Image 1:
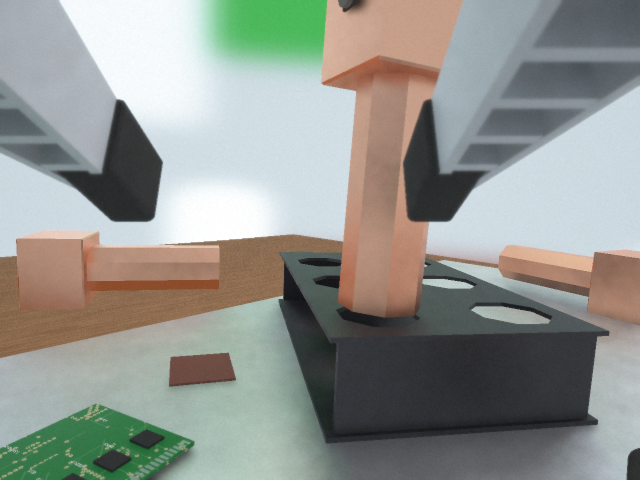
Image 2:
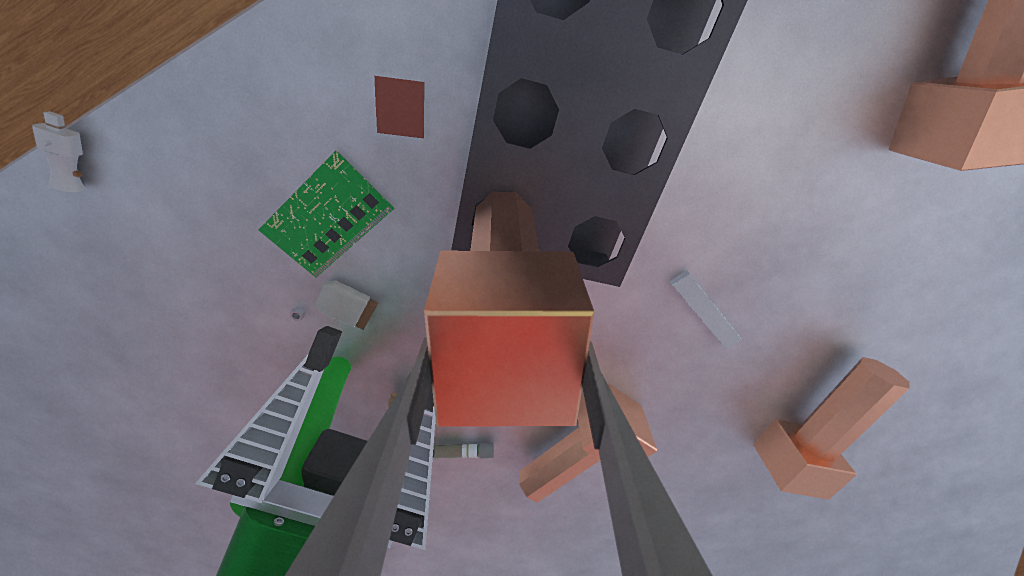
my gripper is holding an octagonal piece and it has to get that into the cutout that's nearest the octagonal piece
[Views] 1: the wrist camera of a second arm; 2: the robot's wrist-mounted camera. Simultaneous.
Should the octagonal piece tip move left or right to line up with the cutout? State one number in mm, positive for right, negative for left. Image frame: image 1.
-0.4
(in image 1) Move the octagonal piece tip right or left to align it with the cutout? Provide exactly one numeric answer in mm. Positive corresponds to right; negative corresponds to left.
-0.4
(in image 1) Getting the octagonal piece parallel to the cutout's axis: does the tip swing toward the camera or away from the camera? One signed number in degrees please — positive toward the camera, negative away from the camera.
-1
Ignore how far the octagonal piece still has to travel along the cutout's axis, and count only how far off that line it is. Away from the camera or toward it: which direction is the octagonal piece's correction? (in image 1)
Toward the camera.
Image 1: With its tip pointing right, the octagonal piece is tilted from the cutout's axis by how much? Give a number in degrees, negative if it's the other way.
-2
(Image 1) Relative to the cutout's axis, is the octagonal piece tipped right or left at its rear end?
Right
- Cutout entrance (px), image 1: x=377, y=314
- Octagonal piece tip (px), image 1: x=378, y=305
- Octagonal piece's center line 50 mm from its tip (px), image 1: x=390, y=190
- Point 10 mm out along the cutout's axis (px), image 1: x=378, y=291
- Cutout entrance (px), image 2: x=500, y=220
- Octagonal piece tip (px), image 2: x=503, y=218
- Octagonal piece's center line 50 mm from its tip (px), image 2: x=504, y=256
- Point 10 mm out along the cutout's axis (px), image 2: x=499, y=226
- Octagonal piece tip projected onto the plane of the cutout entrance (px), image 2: x=503, y=216
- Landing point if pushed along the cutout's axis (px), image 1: x=378, y=311
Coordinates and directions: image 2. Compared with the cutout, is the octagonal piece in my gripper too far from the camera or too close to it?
It's too close to the camera.
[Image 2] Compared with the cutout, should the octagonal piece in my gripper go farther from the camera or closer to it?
It should go farther from the camera.
